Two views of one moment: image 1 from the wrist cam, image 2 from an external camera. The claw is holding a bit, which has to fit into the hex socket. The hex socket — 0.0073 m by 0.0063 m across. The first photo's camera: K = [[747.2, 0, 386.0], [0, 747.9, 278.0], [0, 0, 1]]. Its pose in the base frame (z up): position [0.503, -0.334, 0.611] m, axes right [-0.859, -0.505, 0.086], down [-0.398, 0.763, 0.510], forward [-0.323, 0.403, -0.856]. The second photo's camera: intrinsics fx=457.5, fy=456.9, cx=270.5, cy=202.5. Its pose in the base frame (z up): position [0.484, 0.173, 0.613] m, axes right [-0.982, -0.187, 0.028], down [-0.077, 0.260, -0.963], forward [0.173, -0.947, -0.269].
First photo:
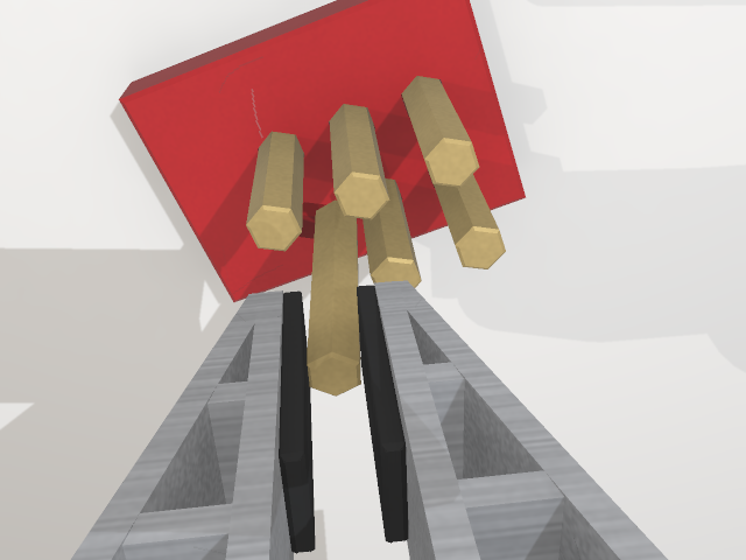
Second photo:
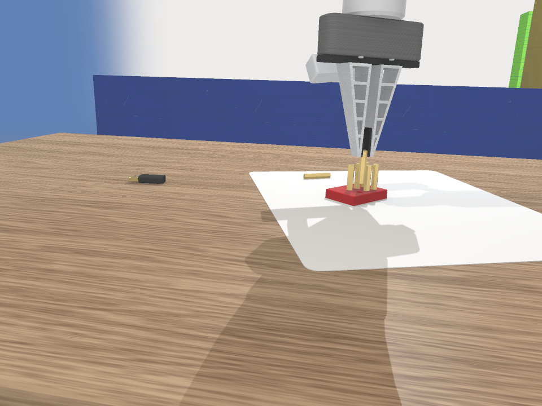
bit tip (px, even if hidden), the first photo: x=336, y=218
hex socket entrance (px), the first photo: x=313, y=221
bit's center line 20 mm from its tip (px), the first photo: x=335, y=299
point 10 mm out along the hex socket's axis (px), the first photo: x=313, y=250
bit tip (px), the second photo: x=360, y=183
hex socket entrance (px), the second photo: x=359, y=192
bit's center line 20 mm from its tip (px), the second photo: x=362, y=164
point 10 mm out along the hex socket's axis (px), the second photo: x=359, y=182
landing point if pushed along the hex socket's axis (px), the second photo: x=360, y=190
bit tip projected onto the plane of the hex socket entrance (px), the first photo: x=335, y=196
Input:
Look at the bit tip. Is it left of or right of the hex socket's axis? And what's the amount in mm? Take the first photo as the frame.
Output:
3.7 mm right
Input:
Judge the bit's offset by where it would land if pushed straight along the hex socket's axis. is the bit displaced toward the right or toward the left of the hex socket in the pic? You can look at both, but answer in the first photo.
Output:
toward the right
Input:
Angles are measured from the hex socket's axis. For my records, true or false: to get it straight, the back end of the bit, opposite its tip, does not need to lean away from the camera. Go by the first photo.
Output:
True
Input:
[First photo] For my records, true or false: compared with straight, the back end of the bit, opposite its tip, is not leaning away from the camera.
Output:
False
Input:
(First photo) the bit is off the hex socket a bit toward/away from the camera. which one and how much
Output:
toward, 4.3 mm
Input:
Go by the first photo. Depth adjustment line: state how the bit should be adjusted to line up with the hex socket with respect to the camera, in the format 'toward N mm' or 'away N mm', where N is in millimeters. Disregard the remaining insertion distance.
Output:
away 4.3 mm
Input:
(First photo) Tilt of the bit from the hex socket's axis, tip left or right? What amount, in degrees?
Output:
2° right
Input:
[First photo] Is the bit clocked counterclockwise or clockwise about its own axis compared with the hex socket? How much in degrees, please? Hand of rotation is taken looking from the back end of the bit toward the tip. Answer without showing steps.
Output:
18° clockwise
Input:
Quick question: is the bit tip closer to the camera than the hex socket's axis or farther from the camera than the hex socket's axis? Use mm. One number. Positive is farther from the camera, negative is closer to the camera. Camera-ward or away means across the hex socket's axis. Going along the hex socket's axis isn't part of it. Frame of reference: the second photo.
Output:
5.5
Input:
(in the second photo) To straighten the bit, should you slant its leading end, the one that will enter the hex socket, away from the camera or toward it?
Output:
toward
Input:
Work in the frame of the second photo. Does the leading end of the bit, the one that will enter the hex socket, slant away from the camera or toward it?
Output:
away
